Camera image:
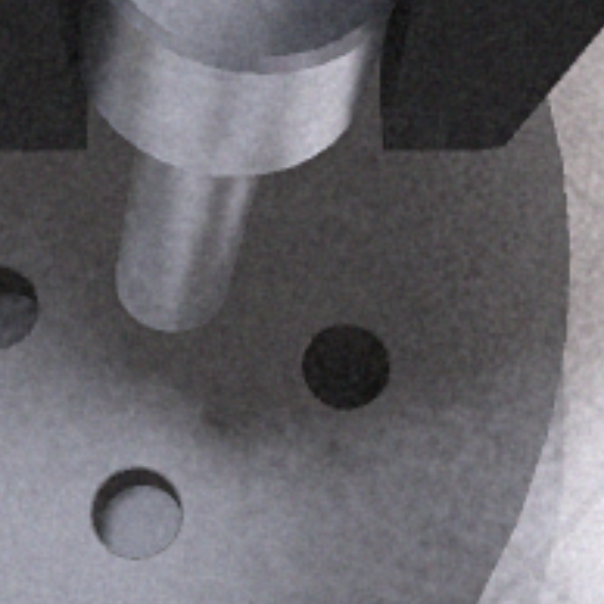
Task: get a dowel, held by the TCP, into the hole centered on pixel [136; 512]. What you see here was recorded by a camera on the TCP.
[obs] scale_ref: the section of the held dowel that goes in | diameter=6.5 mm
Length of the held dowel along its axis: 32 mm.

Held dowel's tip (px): (171, 281)
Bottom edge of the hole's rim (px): (135, 557)
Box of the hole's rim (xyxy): [92, 468, 180, 557]
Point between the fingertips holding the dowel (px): (234, 118)
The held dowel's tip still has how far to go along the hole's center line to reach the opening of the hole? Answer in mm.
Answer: Can't tell exactly when looking along the axis: roughly 31 to 45 mm. A side view would help.
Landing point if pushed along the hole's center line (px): (187, 406)
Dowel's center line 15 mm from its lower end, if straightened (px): (160, 200)
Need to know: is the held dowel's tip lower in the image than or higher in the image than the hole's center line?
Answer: Higher
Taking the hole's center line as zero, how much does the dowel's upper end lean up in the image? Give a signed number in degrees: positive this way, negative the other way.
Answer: 12
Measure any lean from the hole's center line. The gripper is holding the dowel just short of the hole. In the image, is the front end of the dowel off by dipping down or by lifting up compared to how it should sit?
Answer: down
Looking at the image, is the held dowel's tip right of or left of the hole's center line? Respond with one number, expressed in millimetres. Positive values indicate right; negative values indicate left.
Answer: 3.8
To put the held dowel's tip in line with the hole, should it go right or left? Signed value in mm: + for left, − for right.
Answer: 3.8
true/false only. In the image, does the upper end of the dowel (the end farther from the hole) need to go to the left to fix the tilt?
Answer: true
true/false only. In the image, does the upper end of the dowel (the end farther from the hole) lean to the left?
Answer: false
